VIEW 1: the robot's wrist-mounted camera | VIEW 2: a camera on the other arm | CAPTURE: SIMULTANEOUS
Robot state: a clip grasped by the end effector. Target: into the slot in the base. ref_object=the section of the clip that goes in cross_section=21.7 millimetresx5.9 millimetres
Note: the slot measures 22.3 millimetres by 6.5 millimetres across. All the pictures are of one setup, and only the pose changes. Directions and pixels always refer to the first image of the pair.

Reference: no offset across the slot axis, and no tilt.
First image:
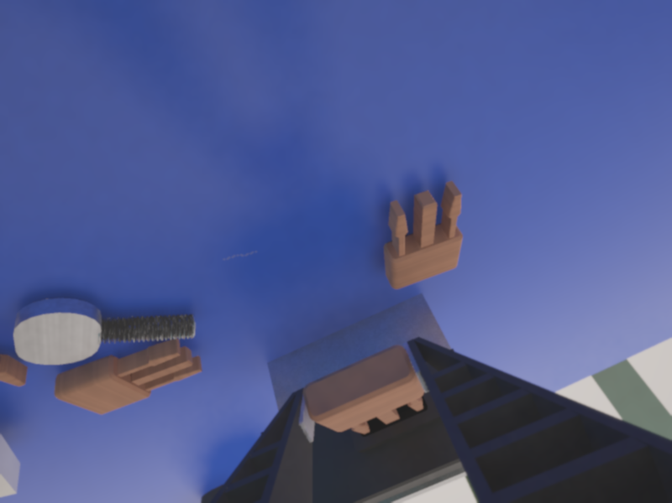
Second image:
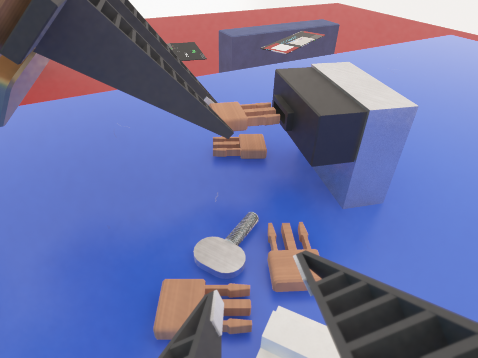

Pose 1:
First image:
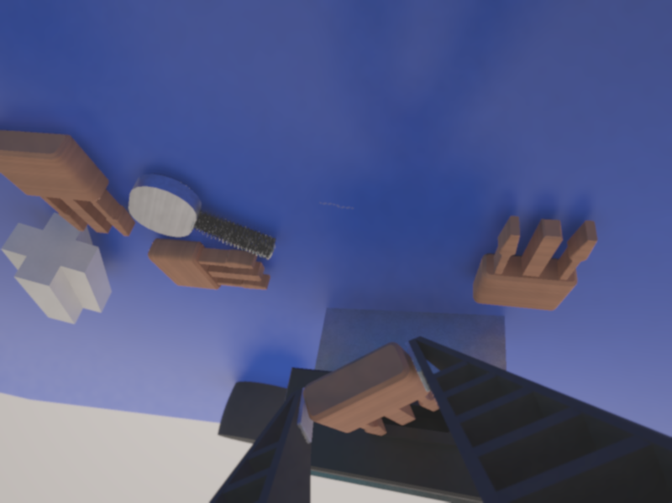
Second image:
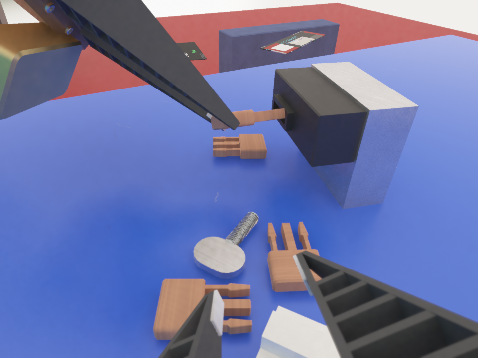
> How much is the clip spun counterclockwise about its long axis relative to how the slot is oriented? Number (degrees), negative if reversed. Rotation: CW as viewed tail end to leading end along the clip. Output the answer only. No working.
28.8
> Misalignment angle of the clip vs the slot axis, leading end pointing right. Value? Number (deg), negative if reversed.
8.6
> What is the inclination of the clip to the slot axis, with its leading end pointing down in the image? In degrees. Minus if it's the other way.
-0.2
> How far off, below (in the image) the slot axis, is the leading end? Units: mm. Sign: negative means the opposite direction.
-1
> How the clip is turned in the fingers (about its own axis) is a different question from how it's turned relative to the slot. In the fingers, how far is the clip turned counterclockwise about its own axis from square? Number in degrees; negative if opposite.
-0.1
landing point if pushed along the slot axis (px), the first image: [406, 413]
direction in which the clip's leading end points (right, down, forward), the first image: [0.43, 0.48, 0.76]

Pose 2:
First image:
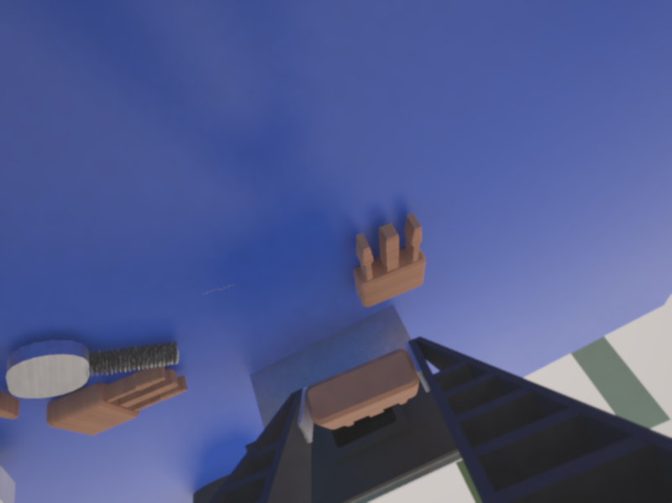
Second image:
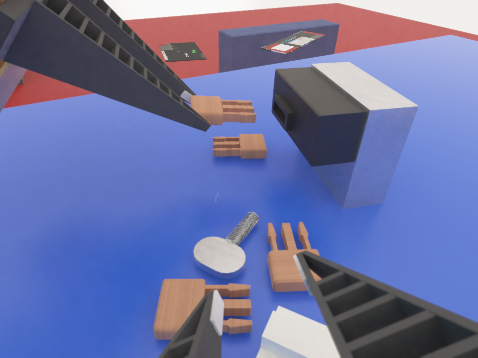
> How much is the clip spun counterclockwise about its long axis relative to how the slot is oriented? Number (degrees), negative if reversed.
-2.0
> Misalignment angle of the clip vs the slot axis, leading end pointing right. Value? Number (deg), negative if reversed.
-7.1
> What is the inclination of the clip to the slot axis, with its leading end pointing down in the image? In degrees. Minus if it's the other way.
-1.4
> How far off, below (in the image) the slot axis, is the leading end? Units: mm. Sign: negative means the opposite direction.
-4
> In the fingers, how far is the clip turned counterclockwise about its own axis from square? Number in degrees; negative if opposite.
-0.2
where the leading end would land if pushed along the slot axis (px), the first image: [382, 410]
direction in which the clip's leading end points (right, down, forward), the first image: [0.15, 0.44, 0.88]

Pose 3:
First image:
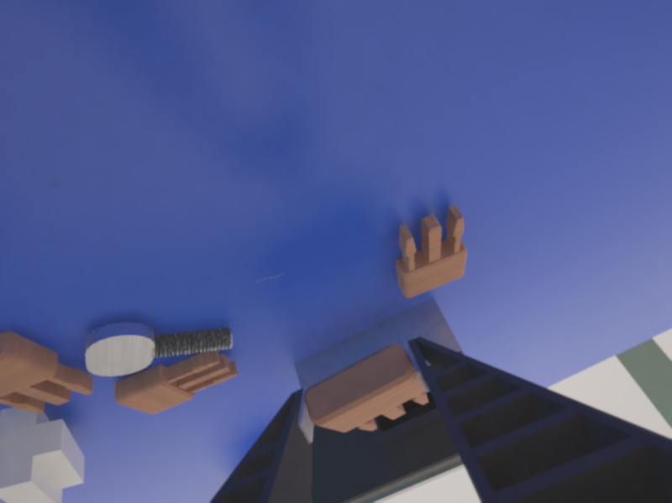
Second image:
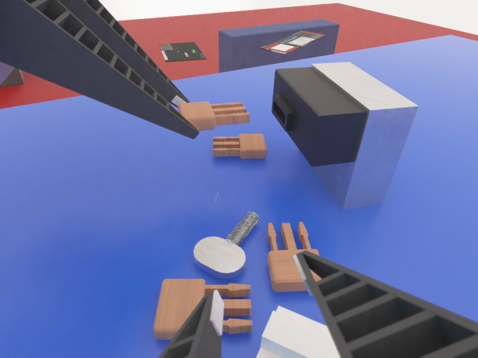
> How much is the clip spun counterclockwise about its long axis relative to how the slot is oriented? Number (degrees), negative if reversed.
2.9
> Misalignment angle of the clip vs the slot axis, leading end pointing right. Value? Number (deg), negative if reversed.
0.0
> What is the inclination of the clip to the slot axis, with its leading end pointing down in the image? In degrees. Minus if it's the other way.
0.0
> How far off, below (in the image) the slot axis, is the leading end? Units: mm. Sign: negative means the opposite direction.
2
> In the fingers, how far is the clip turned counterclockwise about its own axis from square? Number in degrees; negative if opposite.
2.9
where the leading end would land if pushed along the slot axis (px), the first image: [409, 415]
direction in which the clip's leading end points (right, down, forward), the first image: [0.34, 0.45, 0.82]
